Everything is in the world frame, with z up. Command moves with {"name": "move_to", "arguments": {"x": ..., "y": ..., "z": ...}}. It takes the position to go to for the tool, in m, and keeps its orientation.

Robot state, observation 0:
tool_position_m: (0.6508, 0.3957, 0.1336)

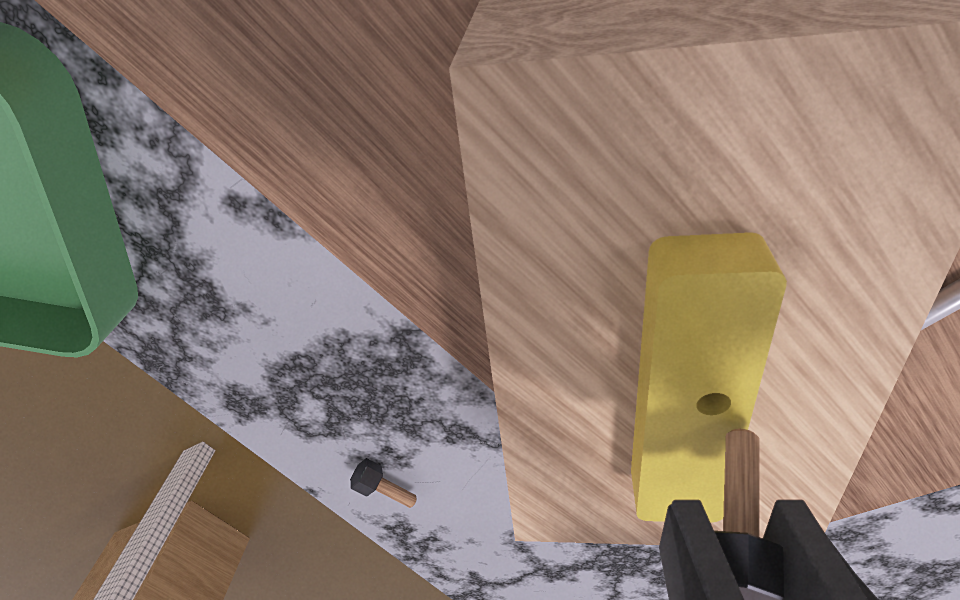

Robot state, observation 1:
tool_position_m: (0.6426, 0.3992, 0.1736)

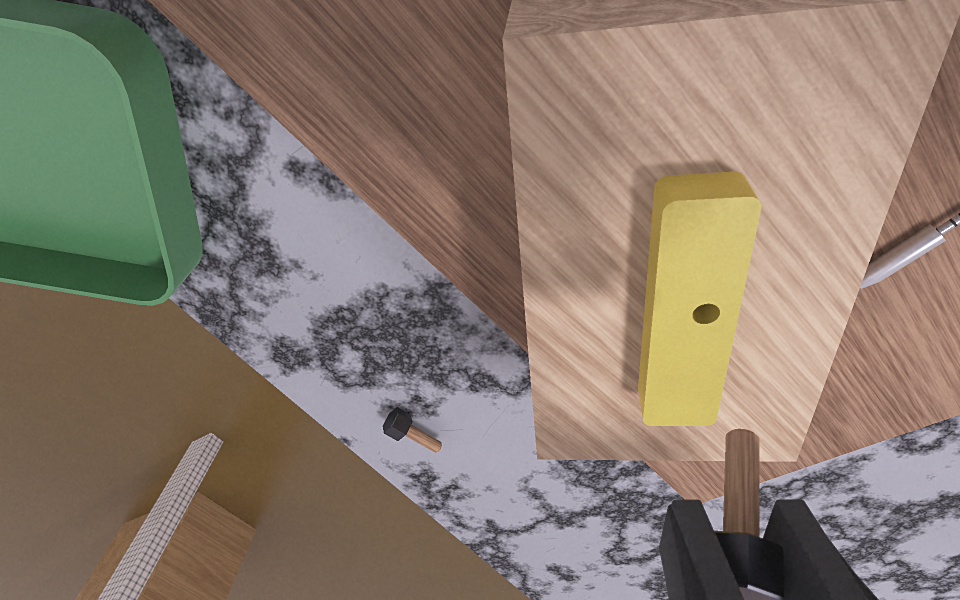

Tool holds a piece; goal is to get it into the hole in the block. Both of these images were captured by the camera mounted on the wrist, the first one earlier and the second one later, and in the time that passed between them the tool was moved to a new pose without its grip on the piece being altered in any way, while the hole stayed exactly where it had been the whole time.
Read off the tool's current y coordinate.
0.3992 m

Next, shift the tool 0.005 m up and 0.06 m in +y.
{"name": "move_to", "arguments": {"x": 0.6426, "y": 0.4592, "z": 0.1786}}

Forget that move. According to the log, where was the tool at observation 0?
(0.6508, 0.3957, 0.1336)
